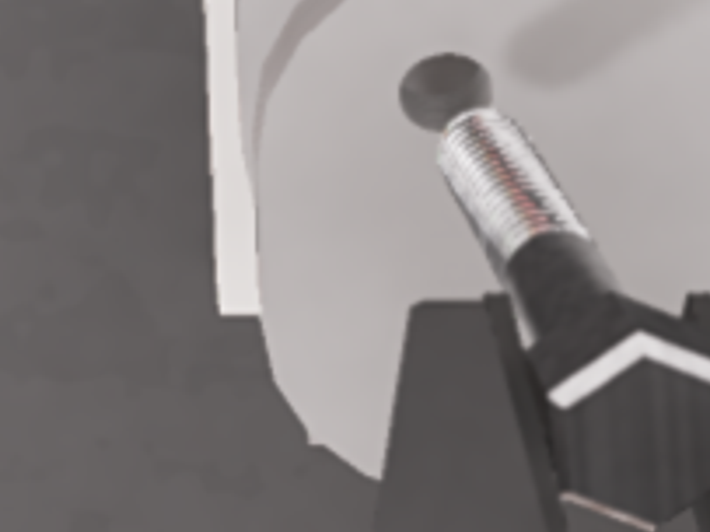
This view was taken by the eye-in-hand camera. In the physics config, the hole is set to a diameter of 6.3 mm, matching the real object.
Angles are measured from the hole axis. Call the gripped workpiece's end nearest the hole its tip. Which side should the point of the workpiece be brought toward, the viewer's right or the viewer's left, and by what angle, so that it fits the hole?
The viewer's right, 7°
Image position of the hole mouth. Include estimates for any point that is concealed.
(446, 93)
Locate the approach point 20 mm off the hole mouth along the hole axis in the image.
(501, 295)
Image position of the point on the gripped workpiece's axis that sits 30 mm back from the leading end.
(632, 411)
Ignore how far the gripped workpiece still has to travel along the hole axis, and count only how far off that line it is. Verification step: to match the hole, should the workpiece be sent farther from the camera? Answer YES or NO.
NO
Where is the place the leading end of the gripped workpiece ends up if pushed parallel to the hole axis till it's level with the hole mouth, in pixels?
(466, 97)
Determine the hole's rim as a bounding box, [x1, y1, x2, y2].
[398, 53, 493, 132]
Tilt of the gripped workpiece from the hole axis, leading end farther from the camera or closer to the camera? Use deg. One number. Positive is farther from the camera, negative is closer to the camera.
+9
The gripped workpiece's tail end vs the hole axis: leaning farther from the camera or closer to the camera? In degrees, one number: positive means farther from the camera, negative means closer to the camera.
-9
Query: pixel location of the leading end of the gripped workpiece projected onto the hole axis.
(460, 145)
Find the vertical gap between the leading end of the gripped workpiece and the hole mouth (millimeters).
6 mm
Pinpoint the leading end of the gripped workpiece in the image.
(481, 149)
